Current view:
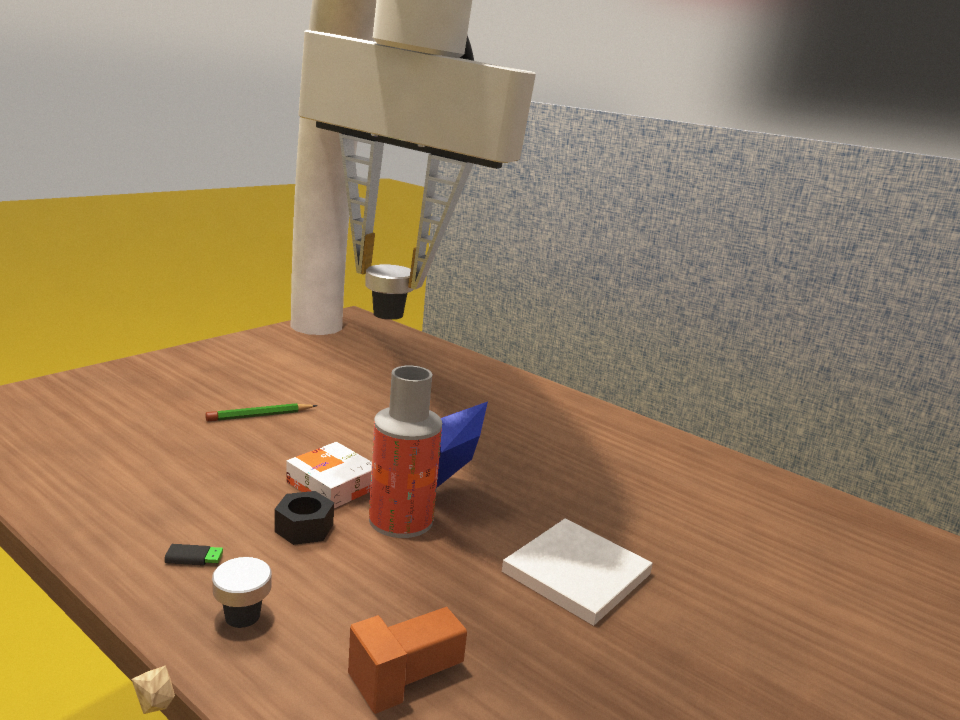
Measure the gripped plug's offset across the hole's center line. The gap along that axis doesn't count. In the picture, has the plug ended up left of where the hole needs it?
Yes
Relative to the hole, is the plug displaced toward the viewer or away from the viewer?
Away from the viewer
